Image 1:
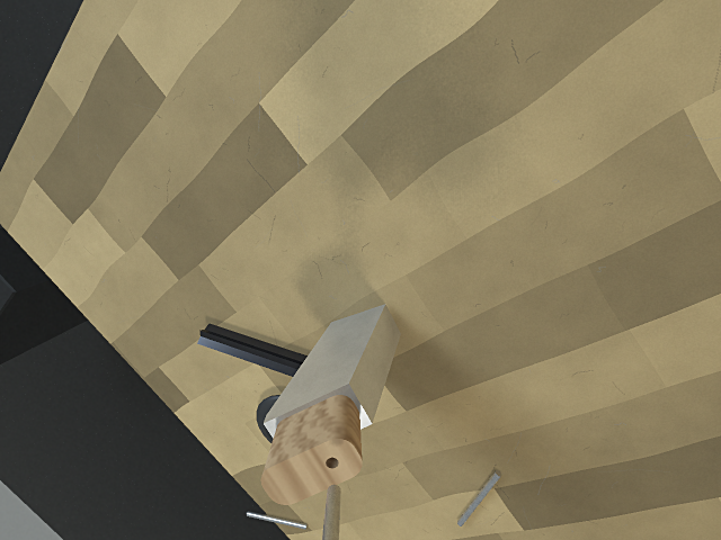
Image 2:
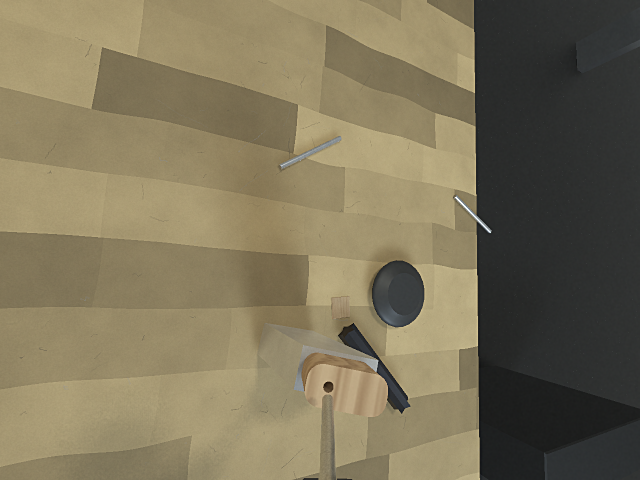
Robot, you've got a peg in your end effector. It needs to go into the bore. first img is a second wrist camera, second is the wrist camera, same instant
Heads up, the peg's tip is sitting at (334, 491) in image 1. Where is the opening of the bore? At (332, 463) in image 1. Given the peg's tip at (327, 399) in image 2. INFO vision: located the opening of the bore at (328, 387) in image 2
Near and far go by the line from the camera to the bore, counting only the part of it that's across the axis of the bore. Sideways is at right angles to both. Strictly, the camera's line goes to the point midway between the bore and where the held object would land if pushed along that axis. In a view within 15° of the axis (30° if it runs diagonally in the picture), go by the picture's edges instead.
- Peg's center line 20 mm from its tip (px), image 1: (330, 535)
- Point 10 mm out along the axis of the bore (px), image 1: (330, 484)
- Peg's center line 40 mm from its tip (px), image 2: (327, 468)
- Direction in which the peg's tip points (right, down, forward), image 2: [0.03, 0.00, 1.00]
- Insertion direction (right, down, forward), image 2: [-0.11, 0.17, 0.98]
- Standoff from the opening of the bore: 15.4 mm
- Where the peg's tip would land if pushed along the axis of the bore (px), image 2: (323, 389)
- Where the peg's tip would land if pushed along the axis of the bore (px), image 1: (335, 458)

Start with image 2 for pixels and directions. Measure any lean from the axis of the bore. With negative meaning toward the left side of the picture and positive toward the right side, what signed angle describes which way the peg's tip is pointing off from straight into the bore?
+11°

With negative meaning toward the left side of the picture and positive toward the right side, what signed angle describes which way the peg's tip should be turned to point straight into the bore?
-11°

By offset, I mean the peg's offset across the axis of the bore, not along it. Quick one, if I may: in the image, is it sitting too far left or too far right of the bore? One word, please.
left

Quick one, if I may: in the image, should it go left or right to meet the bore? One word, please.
right

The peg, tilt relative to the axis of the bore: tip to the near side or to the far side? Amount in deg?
Near side, 6 deg

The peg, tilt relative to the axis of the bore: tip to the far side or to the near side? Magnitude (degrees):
Near side, 6 deg
